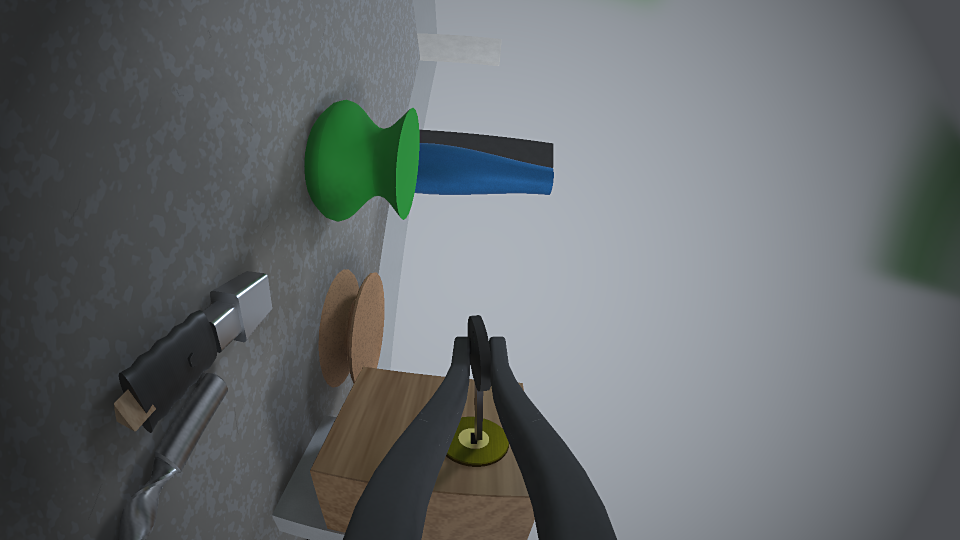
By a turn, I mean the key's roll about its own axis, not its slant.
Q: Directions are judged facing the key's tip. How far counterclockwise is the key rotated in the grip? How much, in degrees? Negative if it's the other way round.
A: -11.2

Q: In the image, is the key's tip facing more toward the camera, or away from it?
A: away
